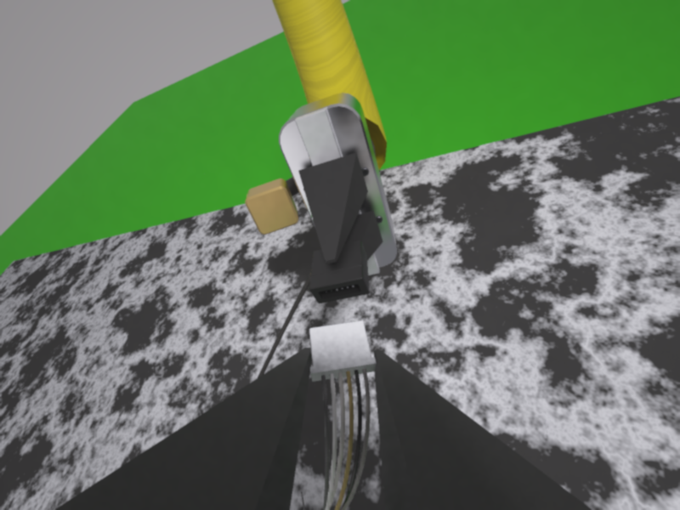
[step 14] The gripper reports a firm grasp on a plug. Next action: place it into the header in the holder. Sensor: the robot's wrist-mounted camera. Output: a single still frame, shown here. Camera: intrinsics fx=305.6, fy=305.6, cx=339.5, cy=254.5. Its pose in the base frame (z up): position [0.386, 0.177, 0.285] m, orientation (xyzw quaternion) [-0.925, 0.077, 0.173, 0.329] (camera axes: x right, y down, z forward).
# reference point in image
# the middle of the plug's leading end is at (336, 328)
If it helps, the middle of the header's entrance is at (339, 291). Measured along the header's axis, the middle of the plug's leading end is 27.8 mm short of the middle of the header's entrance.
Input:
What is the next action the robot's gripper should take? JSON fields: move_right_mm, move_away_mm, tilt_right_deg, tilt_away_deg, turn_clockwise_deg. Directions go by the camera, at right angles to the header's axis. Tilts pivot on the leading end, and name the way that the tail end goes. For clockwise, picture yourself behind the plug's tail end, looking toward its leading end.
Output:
{"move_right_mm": 0.7, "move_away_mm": 15.1, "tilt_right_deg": -9, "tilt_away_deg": 0, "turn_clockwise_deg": -17}

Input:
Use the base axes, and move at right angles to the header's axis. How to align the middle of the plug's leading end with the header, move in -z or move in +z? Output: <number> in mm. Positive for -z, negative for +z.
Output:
14.1

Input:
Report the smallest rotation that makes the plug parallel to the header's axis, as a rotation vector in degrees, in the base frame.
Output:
[-3, -1, -9]

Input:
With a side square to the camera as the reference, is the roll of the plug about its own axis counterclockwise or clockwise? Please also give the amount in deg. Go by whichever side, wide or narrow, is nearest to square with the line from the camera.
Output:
3° clockwise

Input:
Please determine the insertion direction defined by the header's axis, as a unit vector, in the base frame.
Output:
[0.00, 0.99, -0.12]
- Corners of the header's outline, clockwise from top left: (317, 292), (357, 283), (361, 291), (322, 299)
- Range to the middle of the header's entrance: 13.4 cm
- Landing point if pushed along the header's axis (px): (338, 267)
